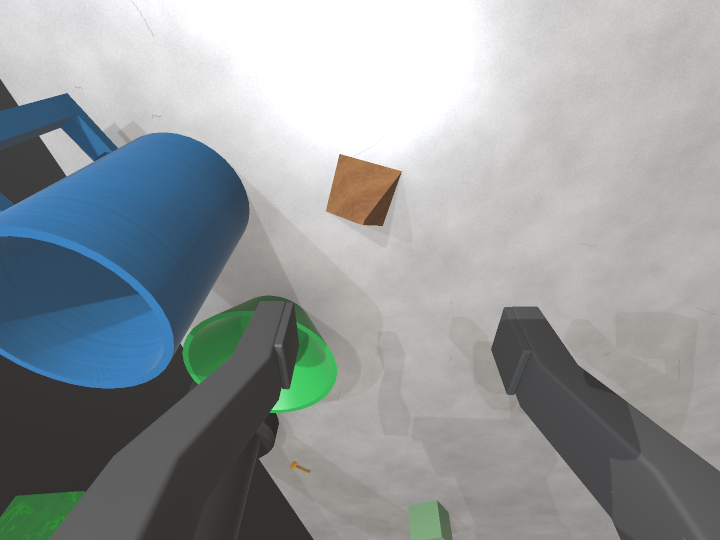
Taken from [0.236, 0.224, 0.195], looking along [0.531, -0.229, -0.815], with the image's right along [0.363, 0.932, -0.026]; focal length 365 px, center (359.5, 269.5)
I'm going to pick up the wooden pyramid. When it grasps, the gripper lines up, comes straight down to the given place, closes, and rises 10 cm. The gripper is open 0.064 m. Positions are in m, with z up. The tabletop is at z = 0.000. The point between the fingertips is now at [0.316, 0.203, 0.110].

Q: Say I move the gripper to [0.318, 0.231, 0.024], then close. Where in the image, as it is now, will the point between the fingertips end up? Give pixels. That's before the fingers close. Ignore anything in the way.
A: [442, 193]

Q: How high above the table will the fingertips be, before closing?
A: 0.024 m

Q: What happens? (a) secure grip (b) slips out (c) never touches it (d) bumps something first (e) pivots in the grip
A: d
